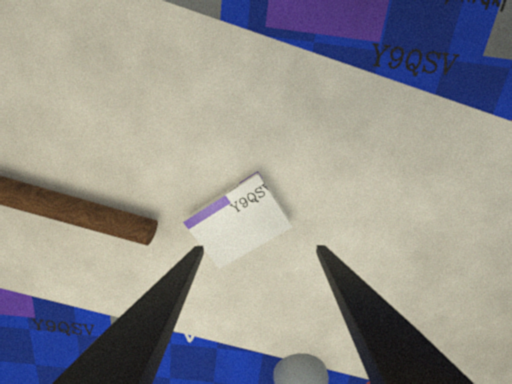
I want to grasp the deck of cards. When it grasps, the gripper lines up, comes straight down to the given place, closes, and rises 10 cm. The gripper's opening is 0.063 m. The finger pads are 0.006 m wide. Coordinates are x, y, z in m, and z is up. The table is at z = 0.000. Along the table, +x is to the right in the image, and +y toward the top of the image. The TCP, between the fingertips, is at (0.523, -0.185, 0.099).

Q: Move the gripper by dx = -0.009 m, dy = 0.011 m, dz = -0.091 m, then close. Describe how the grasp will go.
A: It slips out as the fingers close.
